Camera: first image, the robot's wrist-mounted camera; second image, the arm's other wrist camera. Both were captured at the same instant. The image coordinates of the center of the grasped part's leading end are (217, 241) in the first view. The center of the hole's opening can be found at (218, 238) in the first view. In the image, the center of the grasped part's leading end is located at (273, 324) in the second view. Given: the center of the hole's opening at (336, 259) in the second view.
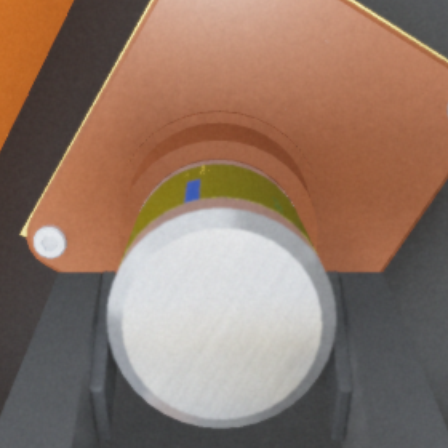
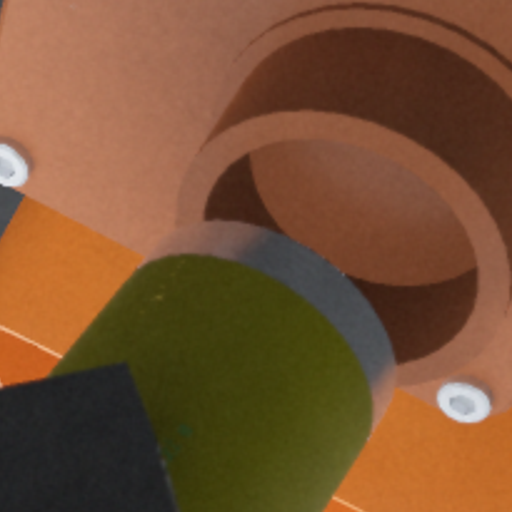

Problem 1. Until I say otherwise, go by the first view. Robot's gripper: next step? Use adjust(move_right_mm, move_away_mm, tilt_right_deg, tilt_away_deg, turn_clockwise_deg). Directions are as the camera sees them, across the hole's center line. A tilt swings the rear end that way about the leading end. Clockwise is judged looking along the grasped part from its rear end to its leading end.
adjust(0.1, 3.0, -1, 6, 0)
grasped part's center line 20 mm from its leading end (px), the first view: (219, 269)
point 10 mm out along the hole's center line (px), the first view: (218, 256)
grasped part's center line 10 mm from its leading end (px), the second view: (225, 389)
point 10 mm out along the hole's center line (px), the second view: (303, 323)
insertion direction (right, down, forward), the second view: [0.41, -0.70, 0.58]
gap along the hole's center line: 10 mm
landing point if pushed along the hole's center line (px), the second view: (308, 258)
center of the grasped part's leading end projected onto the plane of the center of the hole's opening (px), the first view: (218, 222)
